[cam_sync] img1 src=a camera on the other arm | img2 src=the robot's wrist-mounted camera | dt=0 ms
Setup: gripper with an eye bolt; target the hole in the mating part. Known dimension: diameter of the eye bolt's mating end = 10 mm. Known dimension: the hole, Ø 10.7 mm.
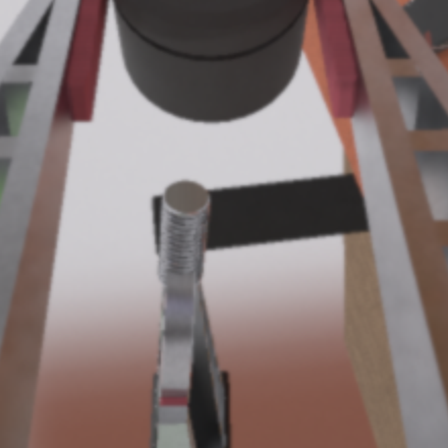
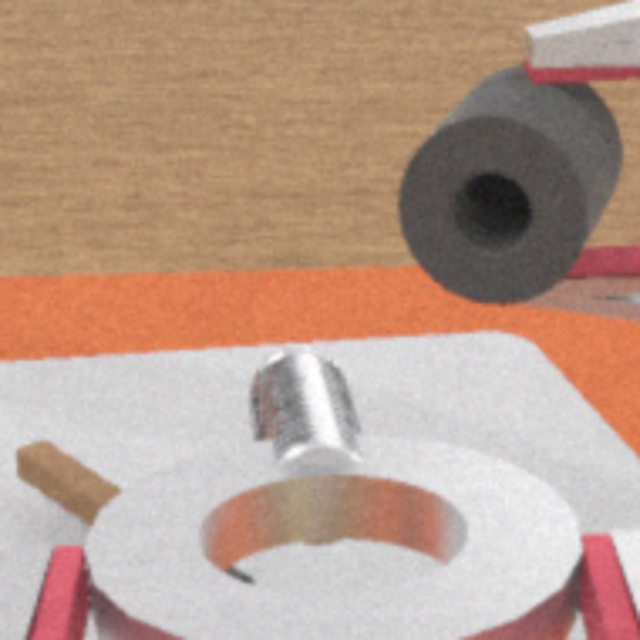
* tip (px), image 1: (186, 196)
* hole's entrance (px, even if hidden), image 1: (211, 40)
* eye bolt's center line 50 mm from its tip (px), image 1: (174, 351)
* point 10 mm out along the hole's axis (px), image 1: (212, 72)
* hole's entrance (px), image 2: (491, 214)
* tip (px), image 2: (298, 394)
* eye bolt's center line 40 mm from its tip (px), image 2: (338, 587)
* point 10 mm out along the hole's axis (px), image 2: (472, 240)
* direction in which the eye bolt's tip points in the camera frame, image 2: [-0.10, -0.48, 0.87]
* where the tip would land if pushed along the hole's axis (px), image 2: (475, 170)
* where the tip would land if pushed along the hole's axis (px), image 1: (172, 26)
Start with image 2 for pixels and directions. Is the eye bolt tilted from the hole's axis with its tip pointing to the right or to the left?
left
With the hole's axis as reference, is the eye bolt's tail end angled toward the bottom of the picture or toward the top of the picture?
up
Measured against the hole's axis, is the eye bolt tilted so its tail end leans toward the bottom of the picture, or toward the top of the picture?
up
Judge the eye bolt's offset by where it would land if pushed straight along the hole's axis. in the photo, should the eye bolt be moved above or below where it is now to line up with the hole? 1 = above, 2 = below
2
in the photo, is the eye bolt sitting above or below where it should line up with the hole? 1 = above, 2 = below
1
